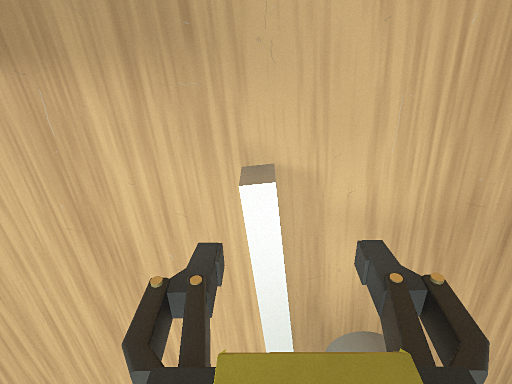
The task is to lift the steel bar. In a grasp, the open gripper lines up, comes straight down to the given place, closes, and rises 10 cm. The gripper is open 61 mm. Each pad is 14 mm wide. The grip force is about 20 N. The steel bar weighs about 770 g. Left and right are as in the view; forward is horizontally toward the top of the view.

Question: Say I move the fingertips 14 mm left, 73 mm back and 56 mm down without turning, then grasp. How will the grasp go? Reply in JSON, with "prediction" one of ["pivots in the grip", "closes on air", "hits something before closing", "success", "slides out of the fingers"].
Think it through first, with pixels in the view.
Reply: Open fingertips: [217, 284] and [301, 283]
Their height above the table: 8 mm
Way in: clear.
The fingers overlap it by 19 mm from their tips.
Width at the pads: 20 mm
Once gripped, the pads press on it head-on.
Weight: about 770 g
Center of mass: [273, 291], 2 mm horizontally from the middle of where it's gripped
The pads can hold that.
Answer: {"prediction": "success"}

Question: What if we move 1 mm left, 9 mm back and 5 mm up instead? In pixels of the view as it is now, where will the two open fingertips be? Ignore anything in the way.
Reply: [221, 276] and [353, 274]

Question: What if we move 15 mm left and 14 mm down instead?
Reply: [196, 236] and [317, 234]

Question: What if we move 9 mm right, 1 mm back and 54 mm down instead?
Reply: [247, 199] and [347, 197]

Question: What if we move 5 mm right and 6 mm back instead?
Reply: [235, 263] and [364, 262]

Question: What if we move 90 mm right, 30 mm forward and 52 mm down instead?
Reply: [390, 154] and [501, 151]

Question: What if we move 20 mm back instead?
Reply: [225, 286] and [349, 284]

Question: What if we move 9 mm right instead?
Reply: [243, 254] and [375, 252]
